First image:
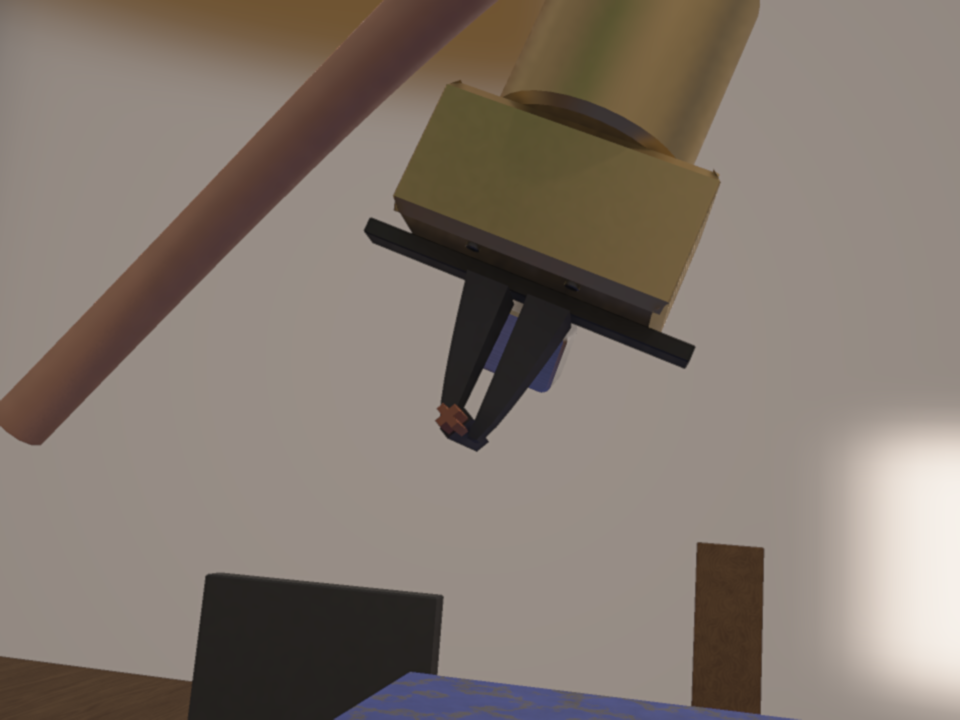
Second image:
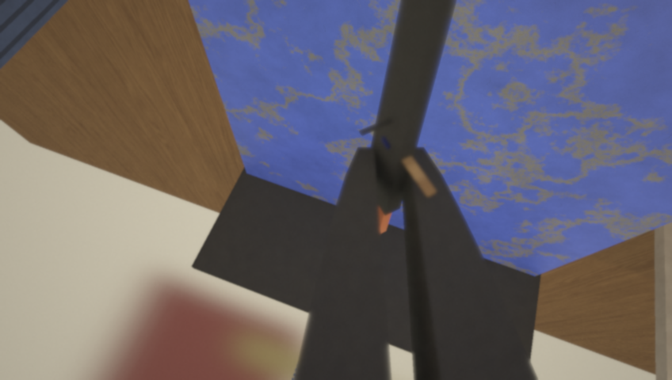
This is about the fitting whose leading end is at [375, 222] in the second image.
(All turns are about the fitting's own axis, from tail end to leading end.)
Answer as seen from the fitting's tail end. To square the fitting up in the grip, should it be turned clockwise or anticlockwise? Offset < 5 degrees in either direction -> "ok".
clockwise
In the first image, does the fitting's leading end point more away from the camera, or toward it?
toward
